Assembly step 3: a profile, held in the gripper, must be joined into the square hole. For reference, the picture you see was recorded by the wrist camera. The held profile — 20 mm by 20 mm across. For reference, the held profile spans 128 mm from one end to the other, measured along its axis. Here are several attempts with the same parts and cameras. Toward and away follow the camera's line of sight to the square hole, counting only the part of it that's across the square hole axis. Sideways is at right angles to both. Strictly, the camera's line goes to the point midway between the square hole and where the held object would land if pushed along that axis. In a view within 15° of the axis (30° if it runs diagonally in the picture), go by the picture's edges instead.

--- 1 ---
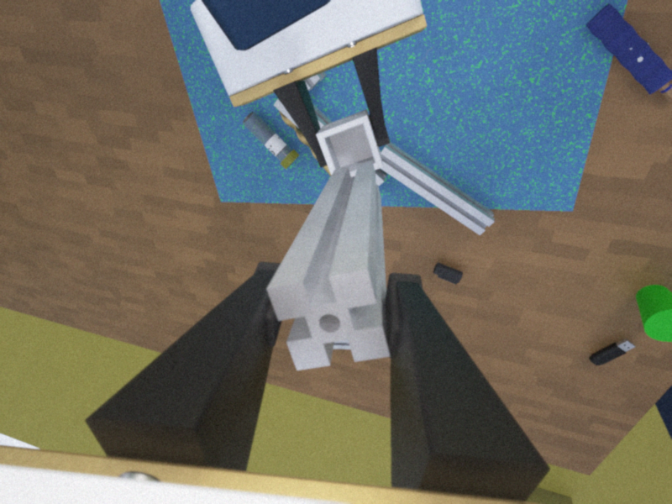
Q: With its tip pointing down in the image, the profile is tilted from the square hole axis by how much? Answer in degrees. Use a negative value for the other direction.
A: 4

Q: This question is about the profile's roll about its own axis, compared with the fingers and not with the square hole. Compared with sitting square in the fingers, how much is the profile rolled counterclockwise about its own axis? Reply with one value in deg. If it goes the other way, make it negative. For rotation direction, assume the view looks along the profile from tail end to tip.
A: 18

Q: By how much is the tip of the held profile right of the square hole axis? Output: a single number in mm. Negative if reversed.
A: 4.8

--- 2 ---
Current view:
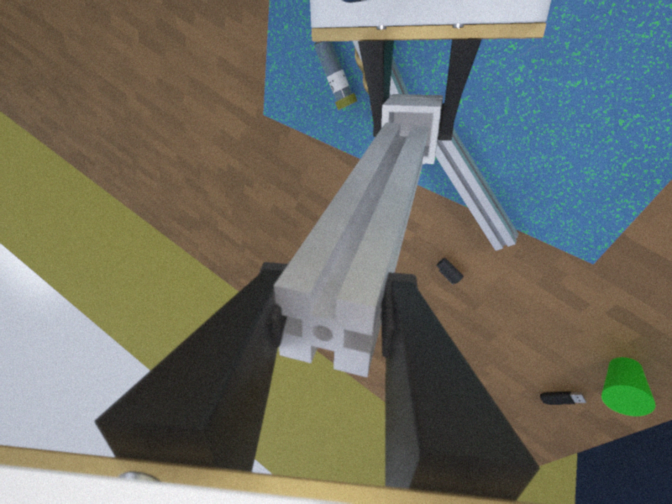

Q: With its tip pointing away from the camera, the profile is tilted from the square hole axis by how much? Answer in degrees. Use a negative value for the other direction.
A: -1

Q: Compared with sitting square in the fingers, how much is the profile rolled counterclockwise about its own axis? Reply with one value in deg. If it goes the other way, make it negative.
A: 1

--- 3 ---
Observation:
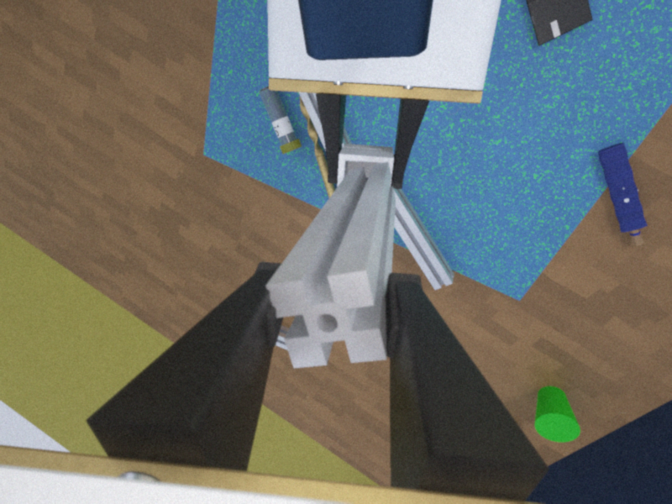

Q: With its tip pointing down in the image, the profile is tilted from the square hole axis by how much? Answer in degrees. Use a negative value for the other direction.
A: 3

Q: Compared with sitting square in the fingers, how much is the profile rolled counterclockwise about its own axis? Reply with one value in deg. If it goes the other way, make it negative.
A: 17

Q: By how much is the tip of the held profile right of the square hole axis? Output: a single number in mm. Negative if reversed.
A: 4.7

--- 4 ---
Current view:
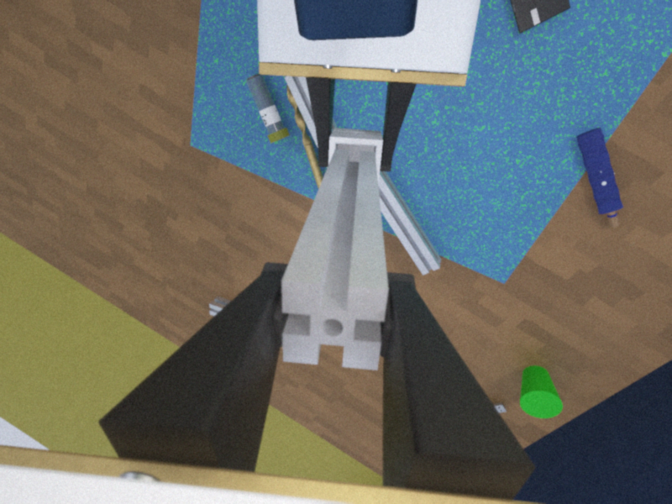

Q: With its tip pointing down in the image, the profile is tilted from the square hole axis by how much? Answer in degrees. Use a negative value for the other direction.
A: 0

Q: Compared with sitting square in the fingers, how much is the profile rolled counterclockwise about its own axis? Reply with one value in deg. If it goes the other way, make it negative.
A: 0

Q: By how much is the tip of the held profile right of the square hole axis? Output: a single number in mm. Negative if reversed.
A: 0.0

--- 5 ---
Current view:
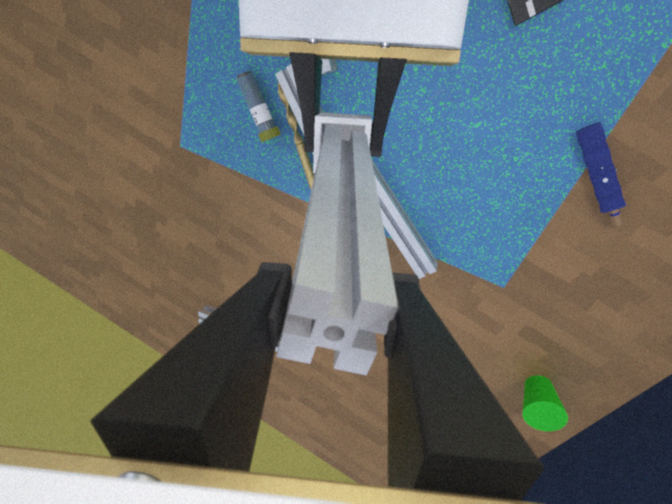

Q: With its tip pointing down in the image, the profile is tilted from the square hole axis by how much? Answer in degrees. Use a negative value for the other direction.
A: -8

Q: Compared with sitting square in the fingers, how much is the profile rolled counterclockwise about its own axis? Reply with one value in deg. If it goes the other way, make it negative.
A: -13

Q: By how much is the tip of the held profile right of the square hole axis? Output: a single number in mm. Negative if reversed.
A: 0.1

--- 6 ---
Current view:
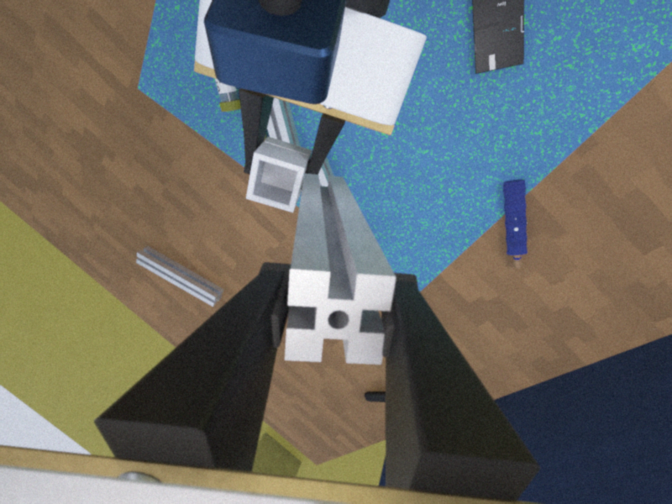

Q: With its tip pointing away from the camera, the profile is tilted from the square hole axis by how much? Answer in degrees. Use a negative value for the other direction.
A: 14

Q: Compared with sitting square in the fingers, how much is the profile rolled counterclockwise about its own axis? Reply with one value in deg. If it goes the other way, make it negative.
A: -2

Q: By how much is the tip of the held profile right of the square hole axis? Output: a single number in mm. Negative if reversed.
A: 25.5

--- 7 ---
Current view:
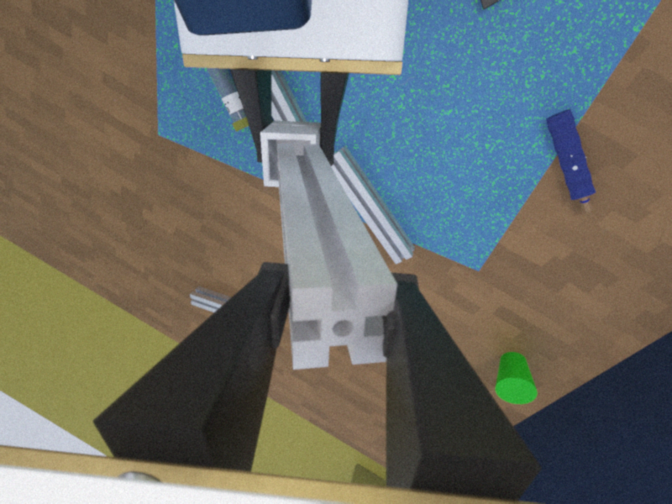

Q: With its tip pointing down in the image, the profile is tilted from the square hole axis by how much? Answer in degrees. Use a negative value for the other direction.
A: 1

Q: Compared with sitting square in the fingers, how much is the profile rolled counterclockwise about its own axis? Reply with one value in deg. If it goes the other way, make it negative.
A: 0

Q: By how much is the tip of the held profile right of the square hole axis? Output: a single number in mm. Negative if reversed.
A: 5.4

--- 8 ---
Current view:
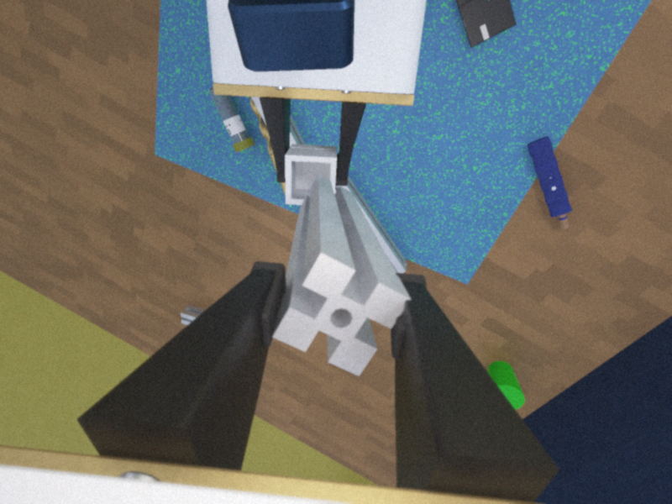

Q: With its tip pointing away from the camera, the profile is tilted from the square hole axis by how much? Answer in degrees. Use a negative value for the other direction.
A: 9

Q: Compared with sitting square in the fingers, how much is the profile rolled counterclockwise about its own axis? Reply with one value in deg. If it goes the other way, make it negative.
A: -26

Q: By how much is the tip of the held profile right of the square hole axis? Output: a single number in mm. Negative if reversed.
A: 10.0
